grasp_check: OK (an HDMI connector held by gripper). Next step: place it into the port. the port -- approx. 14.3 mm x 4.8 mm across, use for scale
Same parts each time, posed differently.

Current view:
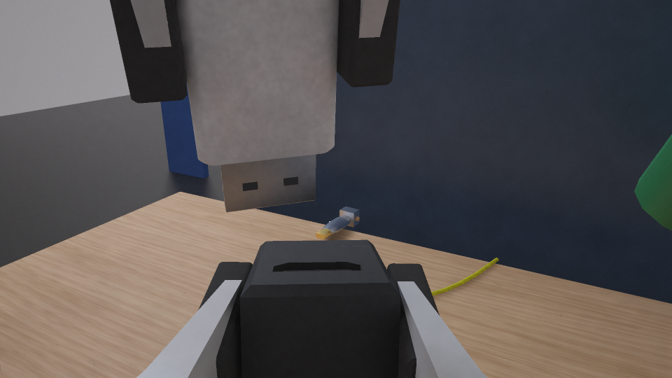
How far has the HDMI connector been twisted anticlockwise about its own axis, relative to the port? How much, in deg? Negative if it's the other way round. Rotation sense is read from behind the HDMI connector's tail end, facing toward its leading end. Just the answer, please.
14
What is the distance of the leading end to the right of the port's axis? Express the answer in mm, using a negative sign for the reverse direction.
-7.6

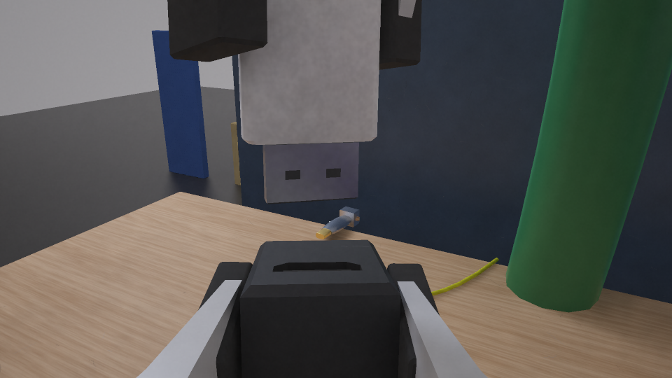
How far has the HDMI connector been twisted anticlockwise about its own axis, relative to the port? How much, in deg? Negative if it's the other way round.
12
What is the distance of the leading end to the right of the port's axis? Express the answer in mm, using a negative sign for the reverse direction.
-1.1

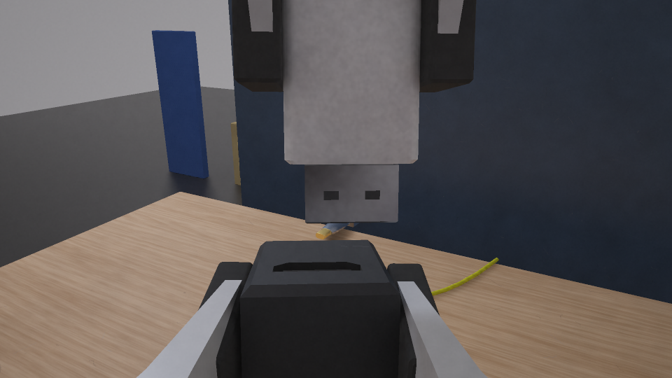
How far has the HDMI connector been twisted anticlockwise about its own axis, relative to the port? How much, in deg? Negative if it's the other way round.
0
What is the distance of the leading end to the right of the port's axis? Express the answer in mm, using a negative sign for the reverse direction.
5.3

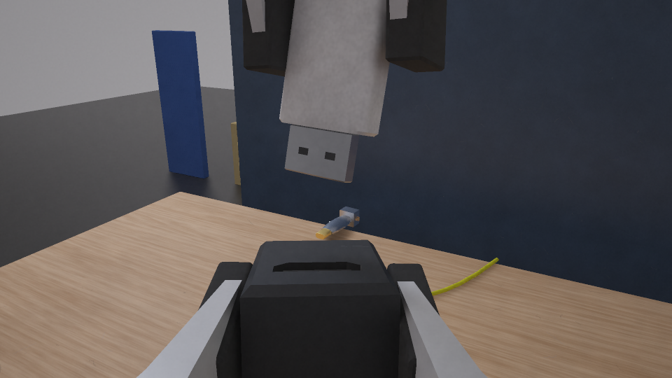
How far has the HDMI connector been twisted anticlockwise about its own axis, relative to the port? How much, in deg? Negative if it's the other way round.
-36
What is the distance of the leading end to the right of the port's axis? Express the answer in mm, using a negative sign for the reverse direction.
0.5

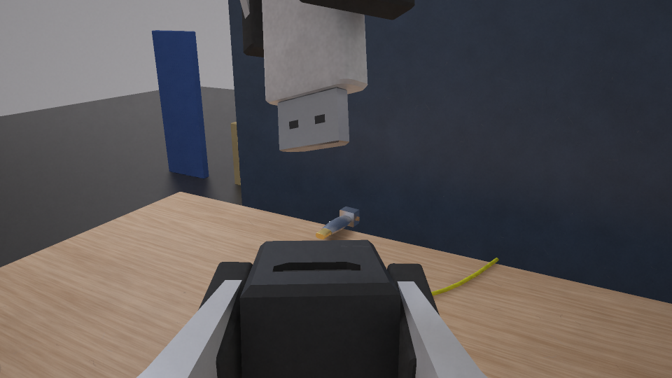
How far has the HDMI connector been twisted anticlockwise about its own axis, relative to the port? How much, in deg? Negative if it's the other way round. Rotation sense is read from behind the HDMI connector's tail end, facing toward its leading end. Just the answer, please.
-43
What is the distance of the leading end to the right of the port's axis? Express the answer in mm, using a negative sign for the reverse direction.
-0.1

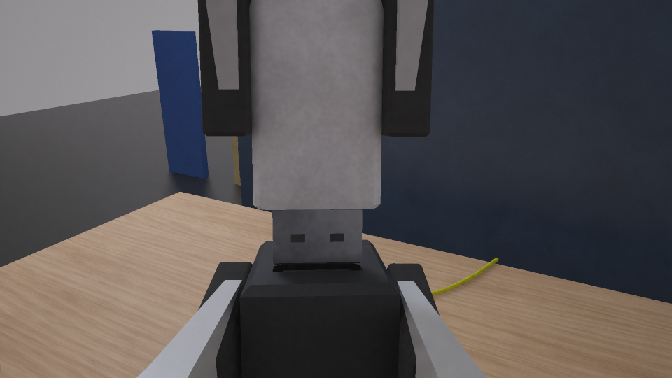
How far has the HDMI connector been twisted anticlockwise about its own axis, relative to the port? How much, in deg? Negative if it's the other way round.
0
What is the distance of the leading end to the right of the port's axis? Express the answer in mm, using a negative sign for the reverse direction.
0.0
